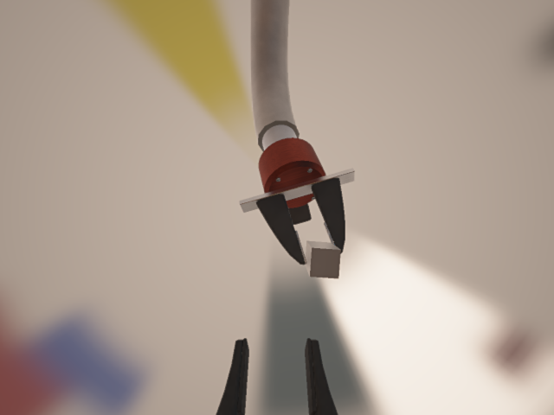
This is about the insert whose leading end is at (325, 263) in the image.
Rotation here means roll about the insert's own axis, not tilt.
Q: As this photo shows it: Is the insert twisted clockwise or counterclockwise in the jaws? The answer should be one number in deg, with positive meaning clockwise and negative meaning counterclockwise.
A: 20
